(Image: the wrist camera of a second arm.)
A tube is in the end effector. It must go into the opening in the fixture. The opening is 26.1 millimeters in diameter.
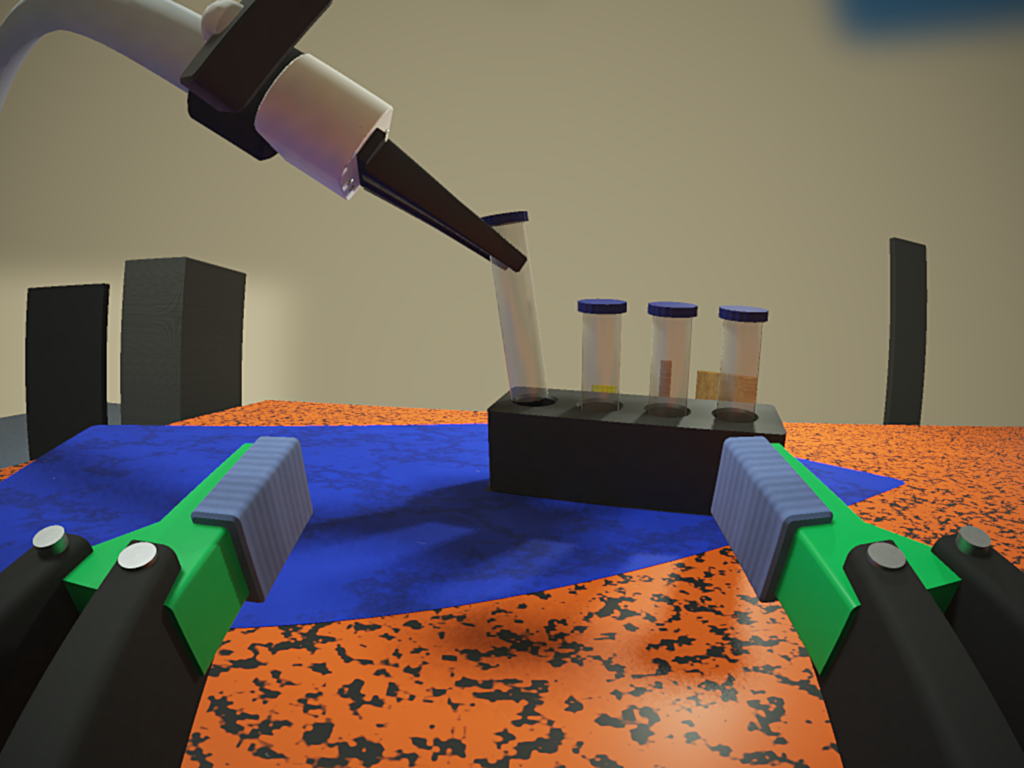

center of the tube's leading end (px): (529, 397)
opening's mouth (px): (535, 399)
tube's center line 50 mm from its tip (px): (519, 321)
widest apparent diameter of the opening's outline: 40 px
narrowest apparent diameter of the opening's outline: 12 px
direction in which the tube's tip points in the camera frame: [0.14, 0.96, 0.25]
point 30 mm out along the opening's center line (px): (534, 354)
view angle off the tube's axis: 74°
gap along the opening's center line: 1.5 mm
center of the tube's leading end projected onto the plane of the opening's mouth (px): (529, 400)
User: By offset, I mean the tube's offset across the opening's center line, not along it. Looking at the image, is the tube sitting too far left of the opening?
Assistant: Yes
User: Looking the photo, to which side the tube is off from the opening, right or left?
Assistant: Left
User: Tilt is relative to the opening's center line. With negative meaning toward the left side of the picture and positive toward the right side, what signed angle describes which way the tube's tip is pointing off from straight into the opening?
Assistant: +7°
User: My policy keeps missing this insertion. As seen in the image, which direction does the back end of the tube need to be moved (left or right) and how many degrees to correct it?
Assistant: Right, 7 degrees
